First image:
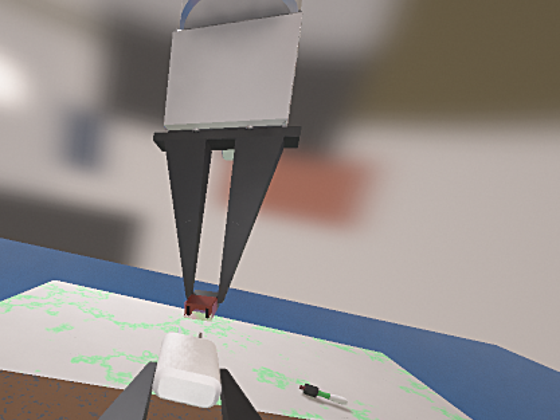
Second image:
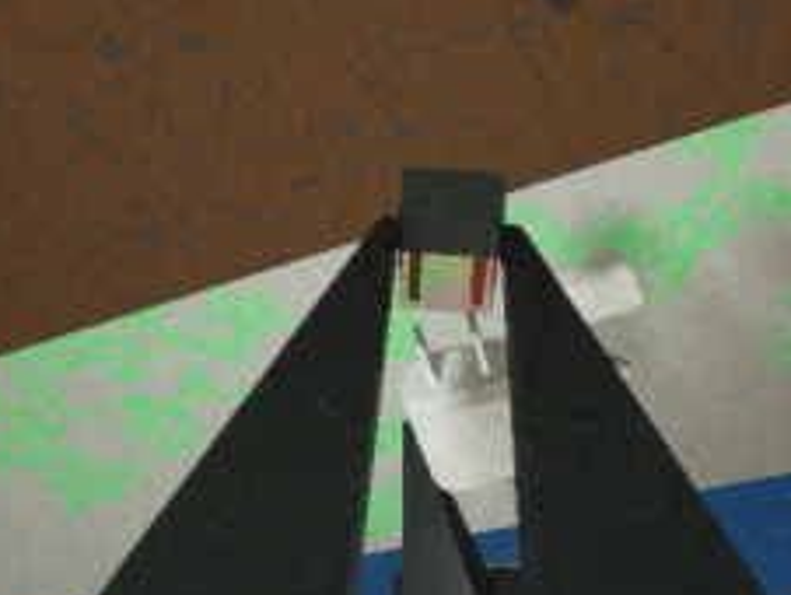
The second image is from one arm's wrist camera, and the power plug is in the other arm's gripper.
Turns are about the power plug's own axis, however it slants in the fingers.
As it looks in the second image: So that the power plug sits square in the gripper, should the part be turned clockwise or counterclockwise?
clockwise

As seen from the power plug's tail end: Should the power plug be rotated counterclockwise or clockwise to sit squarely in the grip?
counterclockwise

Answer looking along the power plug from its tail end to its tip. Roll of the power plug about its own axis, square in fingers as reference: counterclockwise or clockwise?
clockwise

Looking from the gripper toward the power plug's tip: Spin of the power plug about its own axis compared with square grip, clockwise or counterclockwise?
clockwise
